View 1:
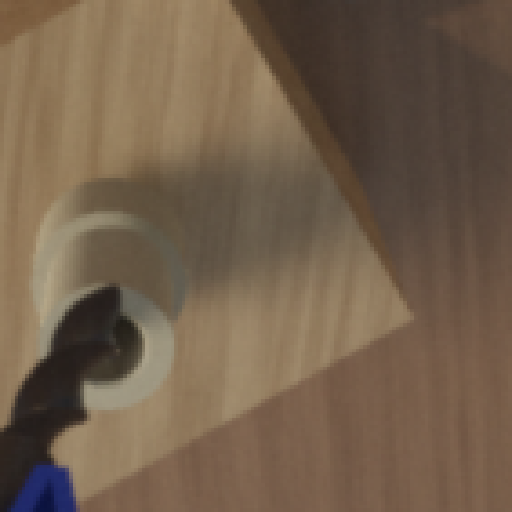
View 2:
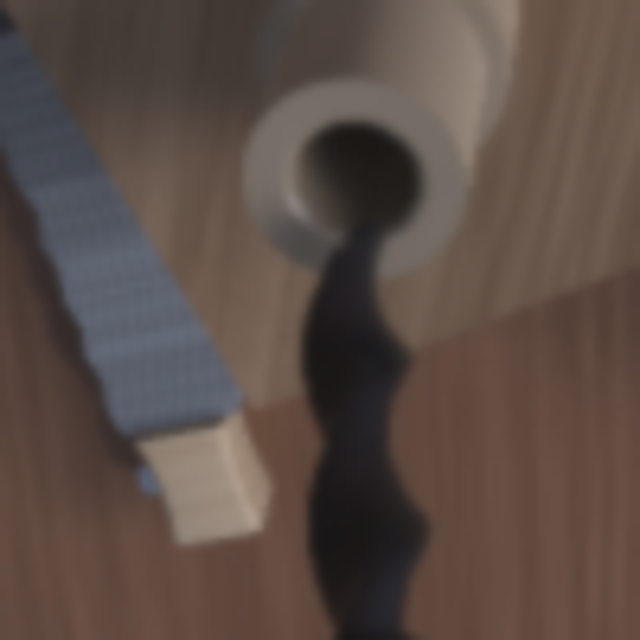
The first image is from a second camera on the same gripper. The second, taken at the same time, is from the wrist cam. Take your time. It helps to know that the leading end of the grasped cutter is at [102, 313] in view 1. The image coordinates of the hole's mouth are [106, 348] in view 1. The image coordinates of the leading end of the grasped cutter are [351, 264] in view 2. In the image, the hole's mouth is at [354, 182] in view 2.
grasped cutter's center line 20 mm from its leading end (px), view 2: [361, 415]
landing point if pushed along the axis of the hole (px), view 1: [103, 305]
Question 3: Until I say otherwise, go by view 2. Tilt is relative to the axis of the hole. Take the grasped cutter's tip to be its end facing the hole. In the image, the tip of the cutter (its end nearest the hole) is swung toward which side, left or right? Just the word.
left
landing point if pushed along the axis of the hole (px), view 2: [354, 249]
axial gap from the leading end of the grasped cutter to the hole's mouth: 2.4 mm
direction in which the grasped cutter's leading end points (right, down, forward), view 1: [0.00, -0.30, 0.96]
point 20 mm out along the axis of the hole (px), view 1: [102, 416]
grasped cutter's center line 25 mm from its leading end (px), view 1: [62, 388]
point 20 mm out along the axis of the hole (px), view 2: [322, 310]
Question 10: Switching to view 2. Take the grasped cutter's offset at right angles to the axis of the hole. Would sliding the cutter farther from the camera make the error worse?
Yes
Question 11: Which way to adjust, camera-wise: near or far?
Near.
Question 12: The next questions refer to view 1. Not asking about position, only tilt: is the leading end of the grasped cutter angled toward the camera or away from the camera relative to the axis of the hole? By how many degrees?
2° away
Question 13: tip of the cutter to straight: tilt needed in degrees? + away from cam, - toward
-2°
